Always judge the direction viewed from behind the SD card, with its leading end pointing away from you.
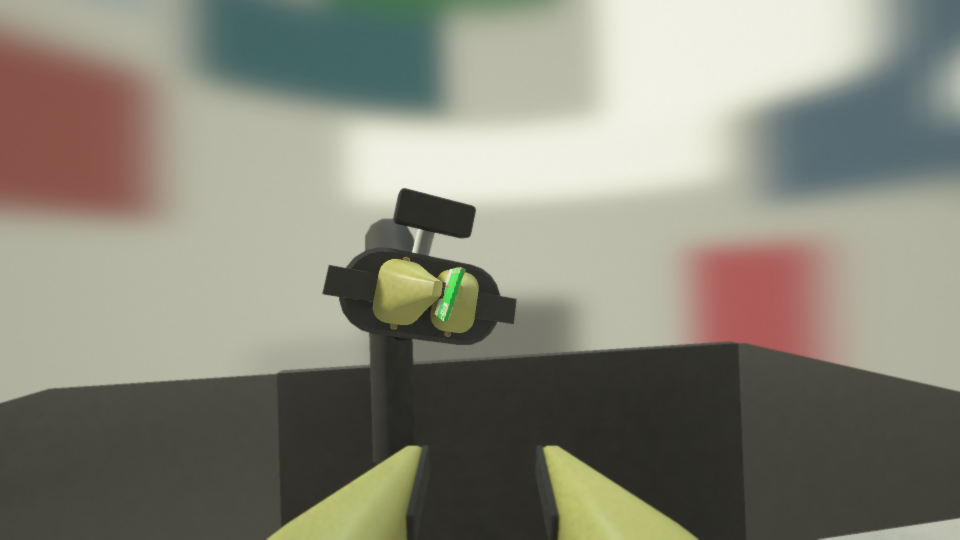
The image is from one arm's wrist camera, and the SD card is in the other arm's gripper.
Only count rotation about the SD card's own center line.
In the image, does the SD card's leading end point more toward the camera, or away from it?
toward

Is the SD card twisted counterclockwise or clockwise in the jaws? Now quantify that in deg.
8° counterclockwise
